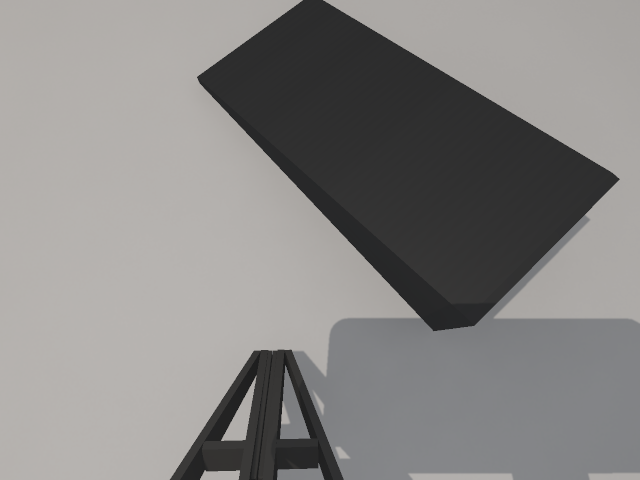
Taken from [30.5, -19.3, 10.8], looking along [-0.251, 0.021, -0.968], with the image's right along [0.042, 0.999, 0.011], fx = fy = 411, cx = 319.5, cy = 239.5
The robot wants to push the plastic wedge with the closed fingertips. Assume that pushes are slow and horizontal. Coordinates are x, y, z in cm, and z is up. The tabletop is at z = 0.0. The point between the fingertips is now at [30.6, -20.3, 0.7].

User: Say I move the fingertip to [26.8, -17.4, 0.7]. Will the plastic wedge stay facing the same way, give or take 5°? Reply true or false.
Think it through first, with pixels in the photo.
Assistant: The push goes from [273, 357] to [380, 198].
In the photo, it goes mostly up.
The center of mass is at [405, 165]. Projected to the push's height, it's at [403, 170].
The push's line passes through the center of mass.
Pushing up, through the center of mass, slides it with almost no turn.
Answer: true

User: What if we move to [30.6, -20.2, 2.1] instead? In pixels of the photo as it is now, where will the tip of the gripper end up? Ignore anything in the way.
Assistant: [269, 358]

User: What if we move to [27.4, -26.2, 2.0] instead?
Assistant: [2, 221]
